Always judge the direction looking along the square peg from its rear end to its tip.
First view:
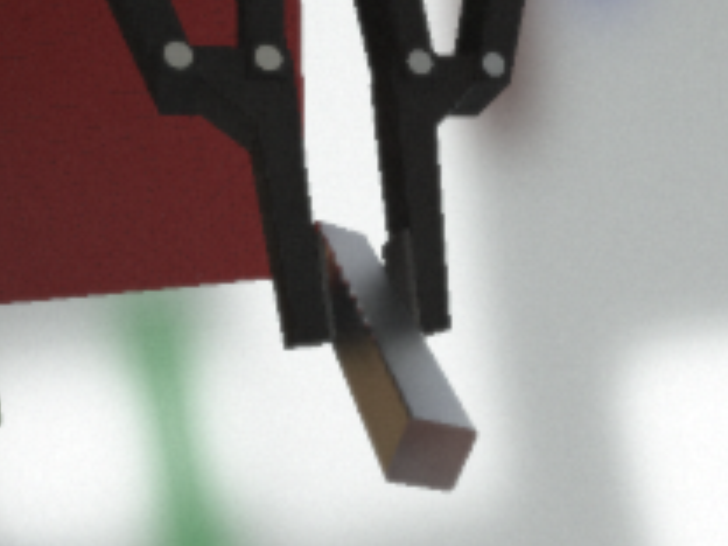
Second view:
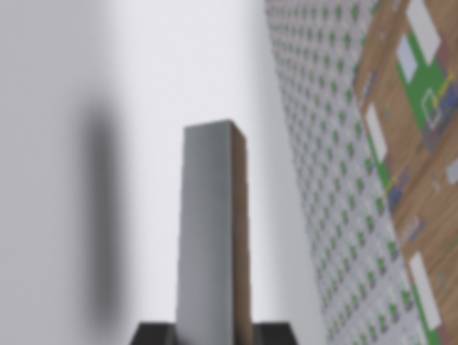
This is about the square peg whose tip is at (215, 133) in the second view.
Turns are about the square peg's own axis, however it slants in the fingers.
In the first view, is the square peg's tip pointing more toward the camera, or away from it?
toward
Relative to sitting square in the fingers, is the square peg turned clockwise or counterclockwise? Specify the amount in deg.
counterclockwise, 21°
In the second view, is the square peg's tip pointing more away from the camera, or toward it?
away
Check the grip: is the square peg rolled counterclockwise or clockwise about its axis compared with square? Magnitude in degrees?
counterclockwise, 21°
